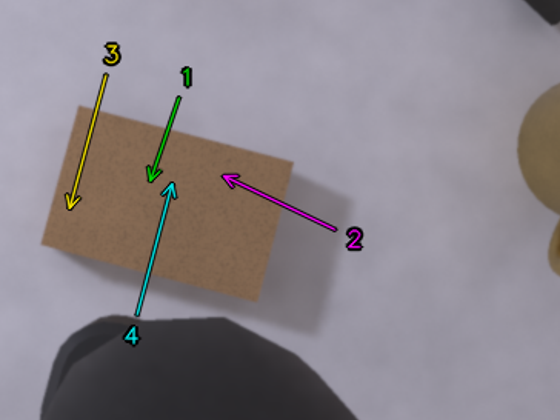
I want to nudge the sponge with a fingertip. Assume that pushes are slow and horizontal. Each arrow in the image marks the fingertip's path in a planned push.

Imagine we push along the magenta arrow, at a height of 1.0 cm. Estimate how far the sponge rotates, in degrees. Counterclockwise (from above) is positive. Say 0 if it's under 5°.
12
